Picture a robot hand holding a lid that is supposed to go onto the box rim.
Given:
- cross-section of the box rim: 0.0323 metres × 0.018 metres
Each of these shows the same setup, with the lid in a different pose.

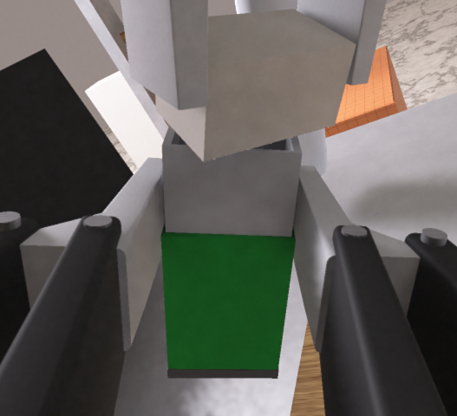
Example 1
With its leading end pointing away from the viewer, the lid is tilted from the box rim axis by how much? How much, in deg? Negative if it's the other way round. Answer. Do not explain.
10
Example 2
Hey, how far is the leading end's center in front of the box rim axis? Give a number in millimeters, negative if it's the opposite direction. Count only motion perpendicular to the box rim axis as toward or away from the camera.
2.6
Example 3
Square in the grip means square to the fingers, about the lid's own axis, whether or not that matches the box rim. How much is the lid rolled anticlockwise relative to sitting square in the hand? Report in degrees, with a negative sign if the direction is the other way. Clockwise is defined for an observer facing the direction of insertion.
0

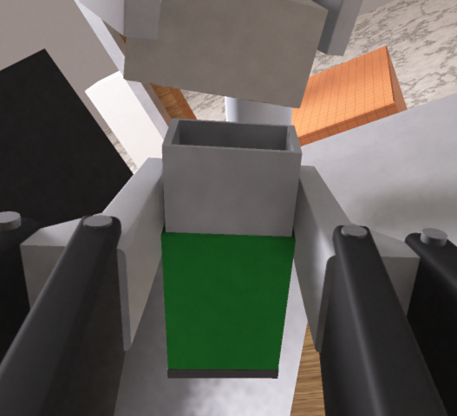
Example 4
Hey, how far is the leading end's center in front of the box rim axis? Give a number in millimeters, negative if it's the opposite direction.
3.3

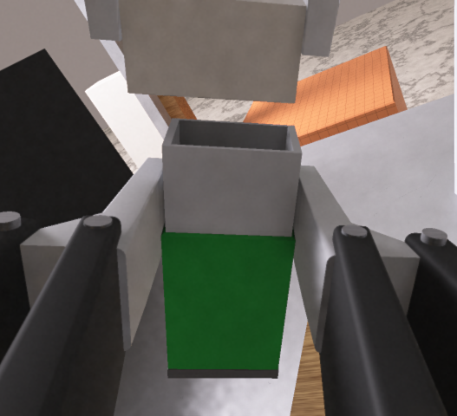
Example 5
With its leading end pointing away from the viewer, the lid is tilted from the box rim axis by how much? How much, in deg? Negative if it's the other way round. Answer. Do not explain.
3
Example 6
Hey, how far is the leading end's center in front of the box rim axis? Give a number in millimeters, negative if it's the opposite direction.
-3.5

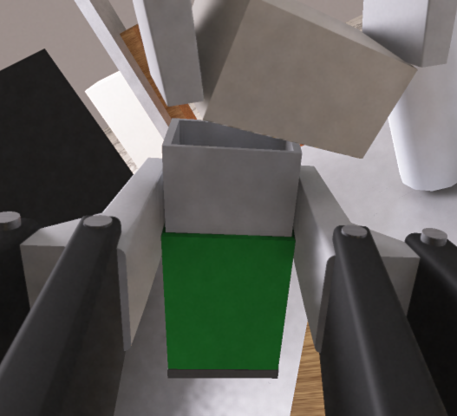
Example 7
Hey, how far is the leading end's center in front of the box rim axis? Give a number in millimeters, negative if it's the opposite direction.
17.2
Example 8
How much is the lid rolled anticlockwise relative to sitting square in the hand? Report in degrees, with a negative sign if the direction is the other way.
2

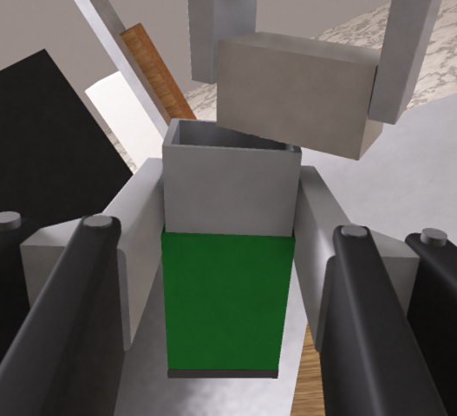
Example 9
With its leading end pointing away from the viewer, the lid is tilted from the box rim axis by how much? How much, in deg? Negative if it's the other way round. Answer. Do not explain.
-2
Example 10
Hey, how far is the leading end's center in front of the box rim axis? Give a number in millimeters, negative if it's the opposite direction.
-3.0
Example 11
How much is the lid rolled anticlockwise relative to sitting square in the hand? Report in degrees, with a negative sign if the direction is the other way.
-1

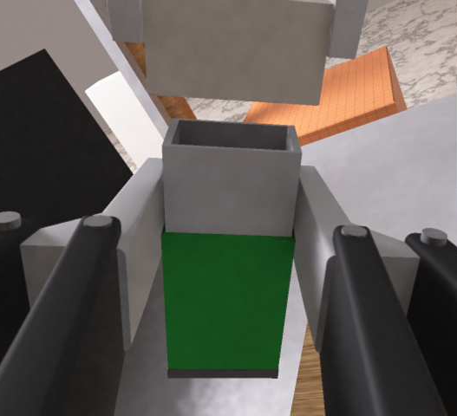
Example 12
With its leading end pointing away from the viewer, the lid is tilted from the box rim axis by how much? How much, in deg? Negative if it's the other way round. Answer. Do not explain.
0
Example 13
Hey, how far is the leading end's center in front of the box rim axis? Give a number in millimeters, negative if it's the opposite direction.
0.0

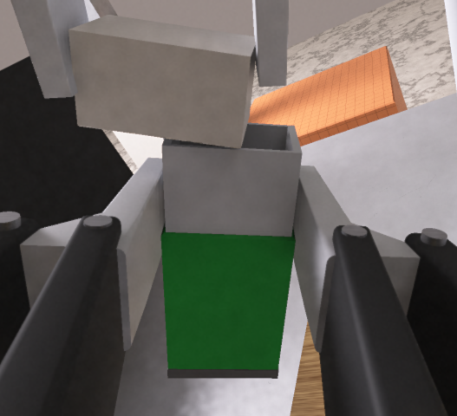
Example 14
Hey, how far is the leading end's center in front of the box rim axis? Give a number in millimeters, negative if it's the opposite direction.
-2.2
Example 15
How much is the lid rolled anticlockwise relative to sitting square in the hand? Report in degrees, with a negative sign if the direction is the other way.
-6
